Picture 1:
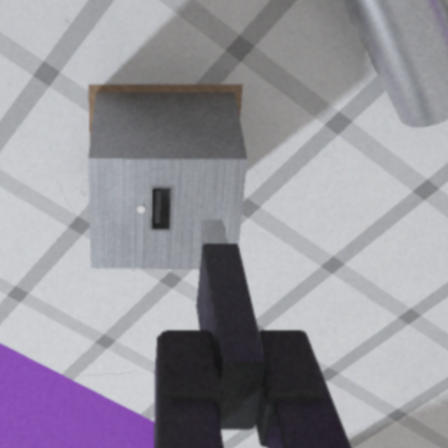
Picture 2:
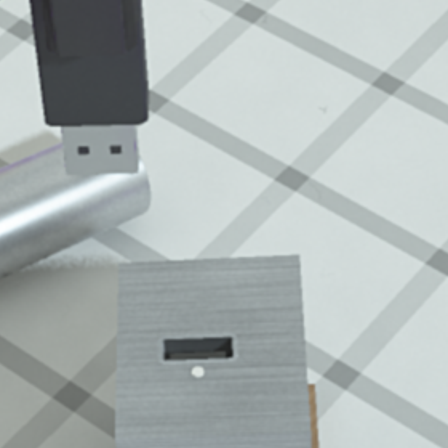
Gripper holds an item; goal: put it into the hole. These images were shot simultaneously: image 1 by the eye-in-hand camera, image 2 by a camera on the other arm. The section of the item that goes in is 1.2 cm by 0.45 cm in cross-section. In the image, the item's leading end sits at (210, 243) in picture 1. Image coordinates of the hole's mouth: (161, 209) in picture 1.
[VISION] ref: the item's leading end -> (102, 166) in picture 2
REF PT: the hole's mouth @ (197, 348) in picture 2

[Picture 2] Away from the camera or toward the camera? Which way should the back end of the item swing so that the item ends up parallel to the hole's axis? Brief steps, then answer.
Tip at (102, 166)
20 mm back along its center line: (93, 73)
If it were straight, that would be at (90, 78)
The difference has a component of 4.3 px away from the camera
At about 4.34 px/mm, that's 4.3 / 4.34 = 1.0 mm
Its back end leans asin(1.0 / 20) = 3° that way, so its tip points toward the camera
=> toward

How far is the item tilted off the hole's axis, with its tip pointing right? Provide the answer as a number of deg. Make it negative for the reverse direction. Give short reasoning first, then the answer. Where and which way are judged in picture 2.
Tip at (102, 166)
20 mm back along its center line: (93, 73)
If it were straight, that would be at (90, 78)
The difference has a component of 3.0 px right
At about 6.33 px/mm, that's 3.0 / 6.33 = 0.5 mm
Its back end leans asin(0.5 / 20) = 1° that way, so its tip points left
=> -1

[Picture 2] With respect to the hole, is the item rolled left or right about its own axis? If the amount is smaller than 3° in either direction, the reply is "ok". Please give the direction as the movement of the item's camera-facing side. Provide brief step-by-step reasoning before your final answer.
Across its tip, its midline runs from (66, 167) to (139, 165)
Matched to the hole, that would run from (66, 167) to (139, 164)
So it's rolled about 1° left
=> ok

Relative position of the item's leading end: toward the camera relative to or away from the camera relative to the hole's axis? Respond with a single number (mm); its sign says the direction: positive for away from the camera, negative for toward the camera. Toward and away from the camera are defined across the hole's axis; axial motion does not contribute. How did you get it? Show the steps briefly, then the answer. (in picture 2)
Picture 2: tip at (102, 166), hole at (197, 348)
Picture 1: tip at (210, 243), hole at (161, 209)
Let g be the gap along the axis, d the offset away from picture 2's camera, and s the offset to the right in picture 2
s ≈ -12.4 mm
In picture 2 it looks 31.3 mm out along the axis: 0.63 g + 0.78 d + 0.02 s = 31.3
In picture 1 it looks 10.3 mm across the axis (right is positive): 1.0 d + 0.04 s = 10.3
Solving: g = 36.7 mm, d = 10.8 mm
=> +10.8
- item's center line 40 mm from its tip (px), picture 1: (234, 367)
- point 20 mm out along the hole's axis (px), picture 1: (162, 251)
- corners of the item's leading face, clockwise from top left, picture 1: (202, 219), (223, 219), (218, 266), (197, 266)
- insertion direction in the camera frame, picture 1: [0.05, -0.63, 0.78]
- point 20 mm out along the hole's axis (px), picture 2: (190, 274)
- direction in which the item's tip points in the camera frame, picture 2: [0.11, 0.71, 0.70]
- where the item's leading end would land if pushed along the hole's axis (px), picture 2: (122, 309)
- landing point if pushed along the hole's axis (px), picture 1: (202, 162)

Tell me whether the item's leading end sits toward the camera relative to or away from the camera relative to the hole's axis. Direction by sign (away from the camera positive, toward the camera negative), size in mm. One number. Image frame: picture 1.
-12.3

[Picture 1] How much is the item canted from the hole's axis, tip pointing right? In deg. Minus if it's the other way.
-3

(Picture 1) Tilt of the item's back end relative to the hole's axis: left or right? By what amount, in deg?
right, 3°
